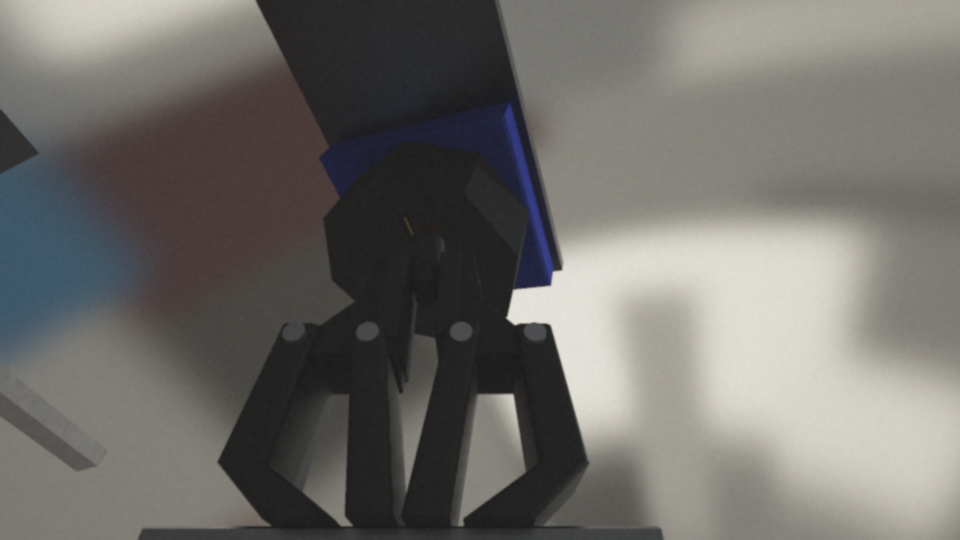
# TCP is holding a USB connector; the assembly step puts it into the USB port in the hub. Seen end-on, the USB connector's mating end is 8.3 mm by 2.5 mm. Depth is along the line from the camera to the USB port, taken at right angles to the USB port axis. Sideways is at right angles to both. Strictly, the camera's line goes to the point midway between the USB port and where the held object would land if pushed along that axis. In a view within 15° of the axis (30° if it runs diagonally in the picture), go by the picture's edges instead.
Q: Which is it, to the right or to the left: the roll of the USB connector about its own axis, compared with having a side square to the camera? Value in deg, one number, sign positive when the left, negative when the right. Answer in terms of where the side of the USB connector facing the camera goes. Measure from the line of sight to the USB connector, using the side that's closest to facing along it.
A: 11
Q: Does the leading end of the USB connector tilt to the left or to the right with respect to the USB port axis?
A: Left
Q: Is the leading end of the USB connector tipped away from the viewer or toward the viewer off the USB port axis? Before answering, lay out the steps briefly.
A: Leading end at (432,238)
20 mm back along its center line: (426,280)
If it were straight, that would be at (411,283)
The difference has a component of 8.5 px toward the viewer
At about 2.88 px/mm, that's 8.5 / 2.88 = 3.0 mm
Its rear end leans asin(3.0 / 20) = 9° that way, so its leading end points away from the viewer
Answer: Away
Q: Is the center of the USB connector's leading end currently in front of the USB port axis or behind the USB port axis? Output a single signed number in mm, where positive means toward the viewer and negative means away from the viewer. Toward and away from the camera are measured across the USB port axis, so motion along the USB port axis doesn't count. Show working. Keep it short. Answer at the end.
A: Leading end at (432,238), USB port at (407,227)
Gap along the axis ≈ 7.9 mm
Pushed straight in, it lands at (440,223)
Its miss has a component of 18.4 px toward the viewer
Scale that way ≈ 2.64 px/mm
Offset = 18.4 / 2.64 = 7.0 mm
Answer: 7.0
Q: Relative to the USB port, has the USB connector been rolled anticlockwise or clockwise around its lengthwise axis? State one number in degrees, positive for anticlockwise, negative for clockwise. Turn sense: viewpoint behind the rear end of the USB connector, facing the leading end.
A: -17
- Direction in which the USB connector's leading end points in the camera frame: [0.00, -0.57, 0.82]
